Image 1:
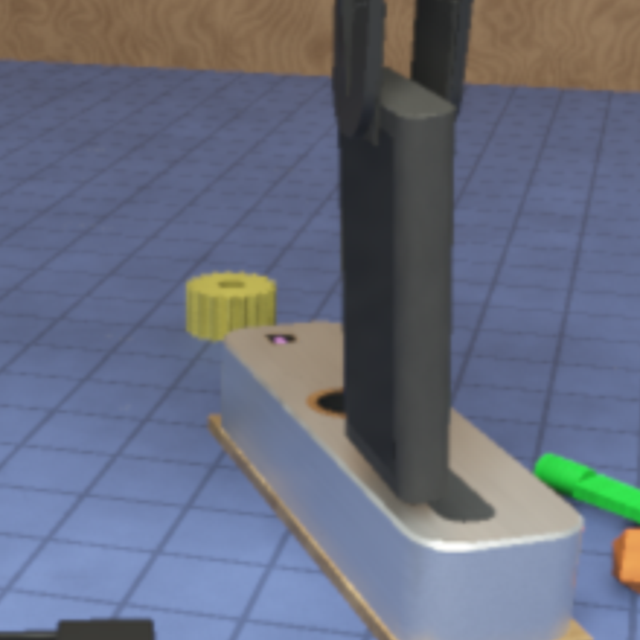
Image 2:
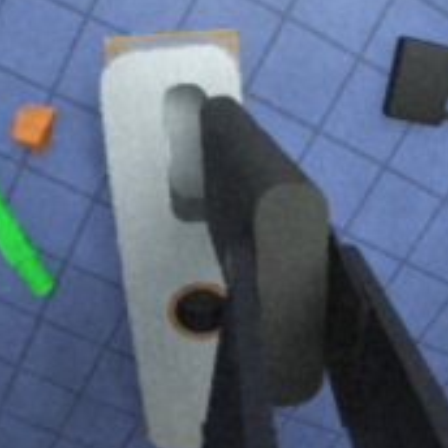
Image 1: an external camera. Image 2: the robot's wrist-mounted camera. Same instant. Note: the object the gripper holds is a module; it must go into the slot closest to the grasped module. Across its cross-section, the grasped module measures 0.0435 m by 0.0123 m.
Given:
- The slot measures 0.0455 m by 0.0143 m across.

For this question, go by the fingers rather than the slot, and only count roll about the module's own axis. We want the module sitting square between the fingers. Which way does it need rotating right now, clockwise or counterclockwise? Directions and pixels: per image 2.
It needs rotating clockwise, by 4°.
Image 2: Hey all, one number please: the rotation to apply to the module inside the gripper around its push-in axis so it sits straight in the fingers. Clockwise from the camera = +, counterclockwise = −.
4°
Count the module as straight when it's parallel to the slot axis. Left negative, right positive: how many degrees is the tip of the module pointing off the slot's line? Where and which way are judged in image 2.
-5°
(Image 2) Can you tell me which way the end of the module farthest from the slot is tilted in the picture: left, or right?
Right
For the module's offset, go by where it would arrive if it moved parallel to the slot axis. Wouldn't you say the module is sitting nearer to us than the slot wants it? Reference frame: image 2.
No
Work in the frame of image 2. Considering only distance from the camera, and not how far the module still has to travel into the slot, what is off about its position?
It is too far from the camera
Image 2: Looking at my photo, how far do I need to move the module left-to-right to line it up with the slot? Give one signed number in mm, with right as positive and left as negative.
-9.9 mm
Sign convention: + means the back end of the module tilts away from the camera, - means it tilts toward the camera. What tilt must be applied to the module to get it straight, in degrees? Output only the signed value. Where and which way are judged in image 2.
+3
